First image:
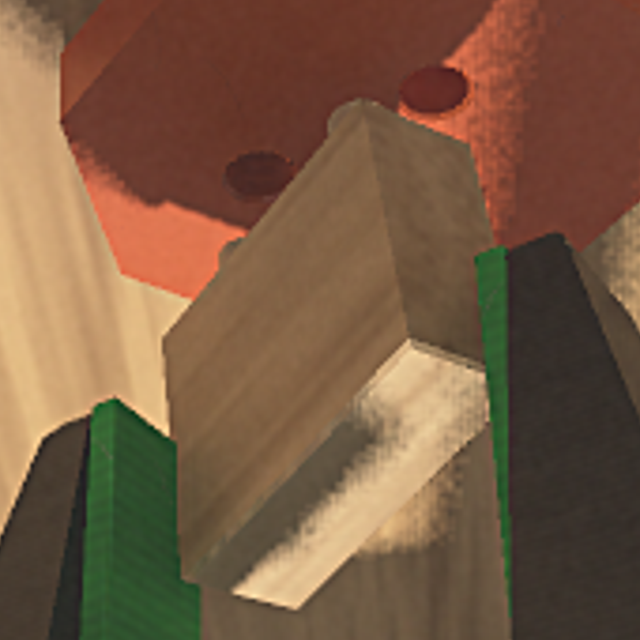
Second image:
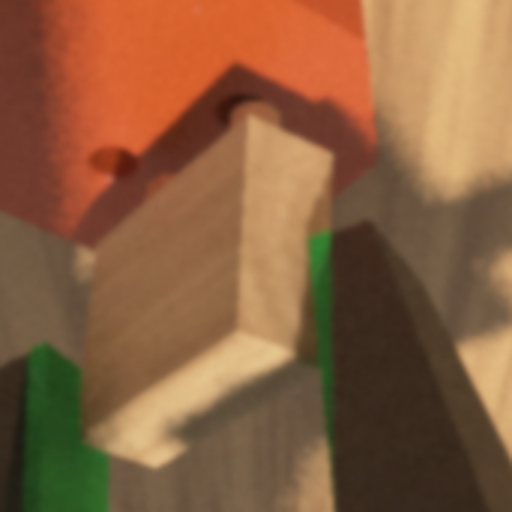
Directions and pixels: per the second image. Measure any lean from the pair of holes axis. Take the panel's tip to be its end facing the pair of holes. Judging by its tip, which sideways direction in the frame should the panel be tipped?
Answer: Left
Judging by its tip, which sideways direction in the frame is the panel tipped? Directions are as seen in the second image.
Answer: Right
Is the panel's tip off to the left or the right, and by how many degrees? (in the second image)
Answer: The right, 2°
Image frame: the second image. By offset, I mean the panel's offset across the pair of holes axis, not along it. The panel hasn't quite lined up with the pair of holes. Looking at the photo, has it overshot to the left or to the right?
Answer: It has overshot to the right.
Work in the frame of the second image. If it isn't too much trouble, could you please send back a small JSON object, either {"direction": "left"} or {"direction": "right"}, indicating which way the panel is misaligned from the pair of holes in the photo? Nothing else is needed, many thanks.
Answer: {"direction": "right"}
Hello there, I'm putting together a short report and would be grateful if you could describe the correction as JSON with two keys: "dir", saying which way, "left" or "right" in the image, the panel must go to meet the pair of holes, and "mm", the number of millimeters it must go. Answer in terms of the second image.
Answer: {"dir": "left", "mm": 3.8}
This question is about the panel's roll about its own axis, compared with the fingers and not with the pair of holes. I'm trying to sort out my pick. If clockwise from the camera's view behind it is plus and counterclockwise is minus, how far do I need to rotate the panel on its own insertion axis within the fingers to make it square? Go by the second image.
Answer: 25°
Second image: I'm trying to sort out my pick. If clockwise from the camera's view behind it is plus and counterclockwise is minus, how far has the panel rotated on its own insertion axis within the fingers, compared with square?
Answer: -25°
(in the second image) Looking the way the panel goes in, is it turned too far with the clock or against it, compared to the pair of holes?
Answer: Against it
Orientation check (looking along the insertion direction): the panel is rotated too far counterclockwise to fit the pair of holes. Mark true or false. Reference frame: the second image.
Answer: True
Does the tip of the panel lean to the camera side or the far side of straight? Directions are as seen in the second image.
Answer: It leans to the camera side, by 4°.
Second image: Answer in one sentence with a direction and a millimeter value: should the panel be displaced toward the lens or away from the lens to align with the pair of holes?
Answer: It should be displaced 2.2 mm away from the lens.
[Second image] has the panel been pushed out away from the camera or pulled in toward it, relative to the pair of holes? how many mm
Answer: pulled in toward the camera, 2.2 mm
